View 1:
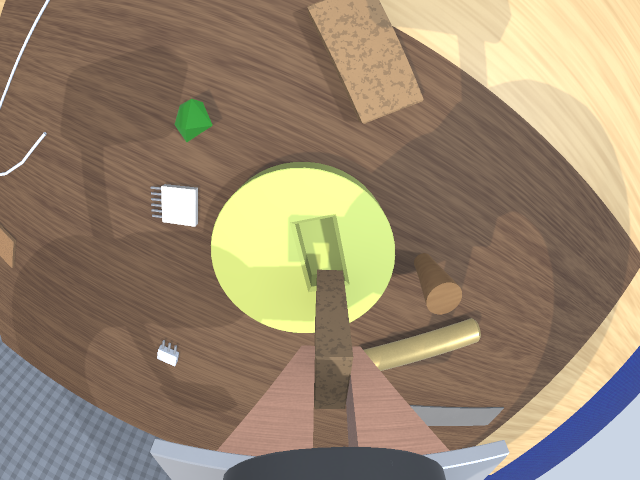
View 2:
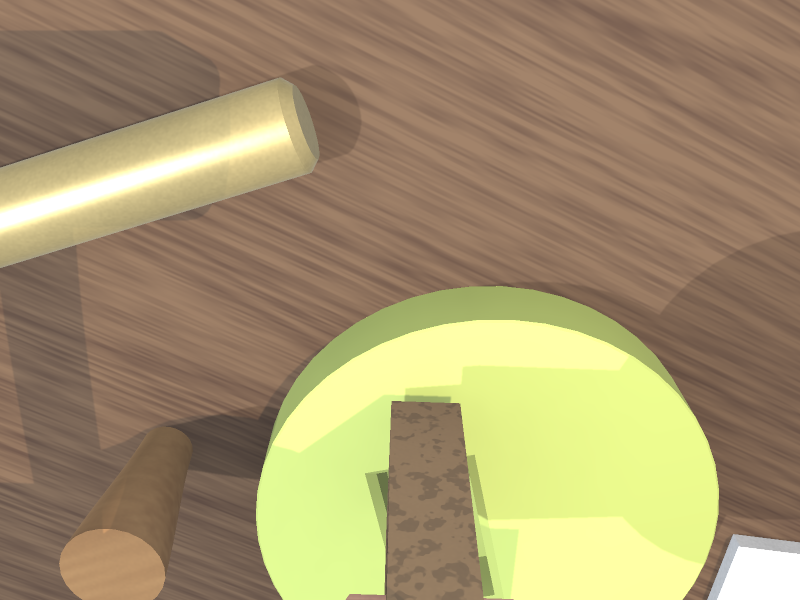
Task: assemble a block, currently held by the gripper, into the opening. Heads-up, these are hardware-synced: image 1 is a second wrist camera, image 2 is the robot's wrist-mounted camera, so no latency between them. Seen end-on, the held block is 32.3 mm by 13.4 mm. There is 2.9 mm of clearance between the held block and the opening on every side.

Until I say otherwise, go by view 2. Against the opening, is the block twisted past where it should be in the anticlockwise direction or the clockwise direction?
clockwise
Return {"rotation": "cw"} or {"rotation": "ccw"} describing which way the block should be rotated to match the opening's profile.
{"rotation": "ccw"}
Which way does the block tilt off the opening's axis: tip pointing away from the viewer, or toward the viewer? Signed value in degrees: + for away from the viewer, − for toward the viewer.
0
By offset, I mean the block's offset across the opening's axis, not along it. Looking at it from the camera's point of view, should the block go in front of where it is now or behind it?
behind
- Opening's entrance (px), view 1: x=321, y=255
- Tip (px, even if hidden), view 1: x=328, y=295
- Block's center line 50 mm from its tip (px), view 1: x=330, y=362
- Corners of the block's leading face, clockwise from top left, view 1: x=318, y=270, x=341, y=270, x=337, y=317, x=316, y=316
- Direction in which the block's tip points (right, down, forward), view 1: [0.00, -0.41, 0.91]
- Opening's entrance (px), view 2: x=438, y=542
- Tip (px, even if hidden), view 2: x=421, y=468
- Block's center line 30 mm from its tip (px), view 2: x=425, y=573
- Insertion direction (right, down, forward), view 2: [0.00, -0.41, 0.91]
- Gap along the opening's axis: 4 mm
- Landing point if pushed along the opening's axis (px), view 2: x=421, y=457
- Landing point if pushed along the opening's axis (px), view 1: x=328, y=291
